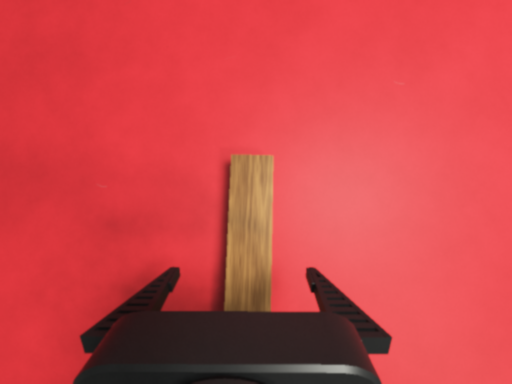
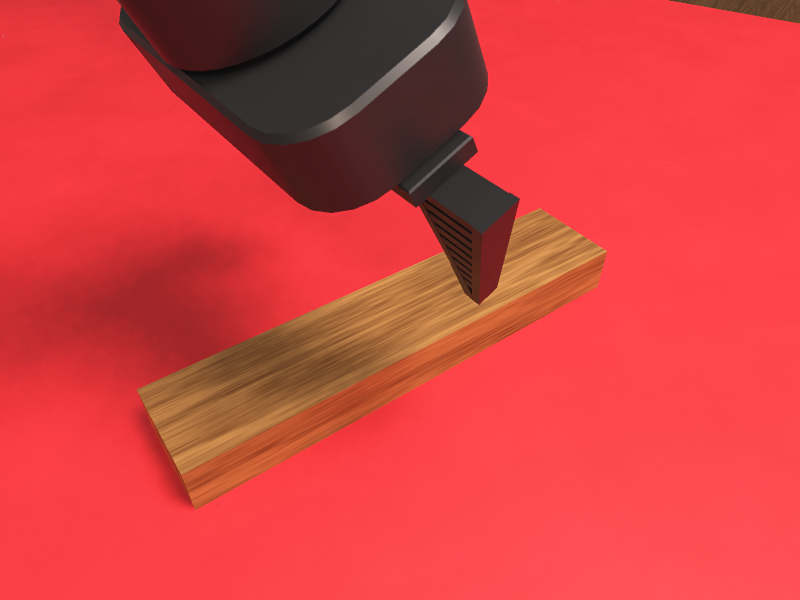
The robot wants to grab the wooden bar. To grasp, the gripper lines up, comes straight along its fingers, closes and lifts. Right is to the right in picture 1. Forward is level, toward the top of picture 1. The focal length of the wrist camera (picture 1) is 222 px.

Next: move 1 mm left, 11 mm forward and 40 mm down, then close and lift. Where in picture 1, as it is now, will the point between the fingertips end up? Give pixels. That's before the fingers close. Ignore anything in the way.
[244, 250]

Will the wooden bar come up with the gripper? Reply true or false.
false
